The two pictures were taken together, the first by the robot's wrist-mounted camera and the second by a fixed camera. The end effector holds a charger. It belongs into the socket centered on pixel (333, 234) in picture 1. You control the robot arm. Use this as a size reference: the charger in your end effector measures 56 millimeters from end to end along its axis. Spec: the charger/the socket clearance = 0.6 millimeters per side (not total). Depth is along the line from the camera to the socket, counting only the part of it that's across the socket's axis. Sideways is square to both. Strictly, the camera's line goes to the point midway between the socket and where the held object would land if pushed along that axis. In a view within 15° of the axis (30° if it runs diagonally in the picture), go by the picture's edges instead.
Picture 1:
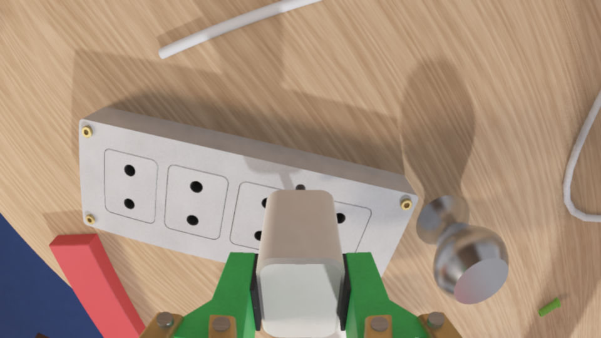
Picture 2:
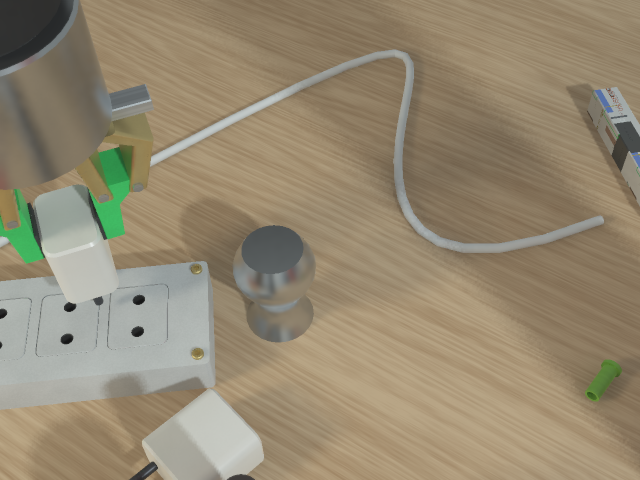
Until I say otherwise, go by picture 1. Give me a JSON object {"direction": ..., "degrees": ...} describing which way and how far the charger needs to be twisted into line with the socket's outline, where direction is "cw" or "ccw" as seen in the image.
{"direction": "cw", "degrees": 14}
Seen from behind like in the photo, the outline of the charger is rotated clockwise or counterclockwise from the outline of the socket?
counterclockwise
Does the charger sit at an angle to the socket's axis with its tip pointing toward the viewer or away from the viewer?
Toward
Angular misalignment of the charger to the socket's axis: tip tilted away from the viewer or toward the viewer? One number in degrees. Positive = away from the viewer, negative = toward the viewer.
-3
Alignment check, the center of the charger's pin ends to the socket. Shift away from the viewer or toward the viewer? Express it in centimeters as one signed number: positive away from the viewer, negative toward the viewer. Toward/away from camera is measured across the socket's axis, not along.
+2.14
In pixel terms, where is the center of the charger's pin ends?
(300, 206)
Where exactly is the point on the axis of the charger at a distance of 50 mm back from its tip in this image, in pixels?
(300, 290)
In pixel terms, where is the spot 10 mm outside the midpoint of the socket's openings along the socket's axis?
(335, 246)
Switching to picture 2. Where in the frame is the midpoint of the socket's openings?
(138, 315)
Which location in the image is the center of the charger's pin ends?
(95, 287)
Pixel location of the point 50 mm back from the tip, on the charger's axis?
(69, 226)
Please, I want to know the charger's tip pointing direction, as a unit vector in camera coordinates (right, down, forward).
[0.02, 0.59, 0.81]
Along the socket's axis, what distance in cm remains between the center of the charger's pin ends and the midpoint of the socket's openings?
0.65 cm
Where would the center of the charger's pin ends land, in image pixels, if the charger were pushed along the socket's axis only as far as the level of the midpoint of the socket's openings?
(98, 294)
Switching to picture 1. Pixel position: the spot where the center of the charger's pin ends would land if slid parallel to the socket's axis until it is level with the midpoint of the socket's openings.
(300, 199)
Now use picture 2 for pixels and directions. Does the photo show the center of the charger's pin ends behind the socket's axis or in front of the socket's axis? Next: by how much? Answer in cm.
Behind, 2.10 cm
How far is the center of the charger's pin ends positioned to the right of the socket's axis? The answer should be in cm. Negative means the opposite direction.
-1.45
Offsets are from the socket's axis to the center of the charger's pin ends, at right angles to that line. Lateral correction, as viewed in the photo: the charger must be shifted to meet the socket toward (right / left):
Right
